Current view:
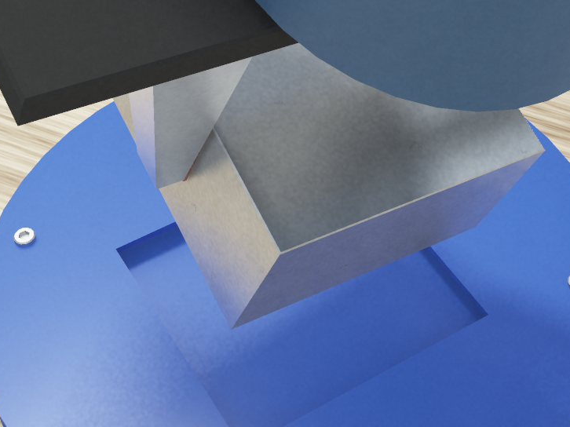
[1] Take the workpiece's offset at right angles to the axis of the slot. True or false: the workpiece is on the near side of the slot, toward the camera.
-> True
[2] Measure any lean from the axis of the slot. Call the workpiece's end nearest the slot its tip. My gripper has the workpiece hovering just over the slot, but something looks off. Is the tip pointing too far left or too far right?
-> Too far left.
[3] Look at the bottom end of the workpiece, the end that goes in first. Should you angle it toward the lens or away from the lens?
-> toward
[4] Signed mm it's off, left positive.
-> -0.7 mm
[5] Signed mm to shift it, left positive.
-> 0.7 mm
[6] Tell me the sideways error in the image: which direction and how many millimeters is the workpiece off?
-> Right, 0.7 mm
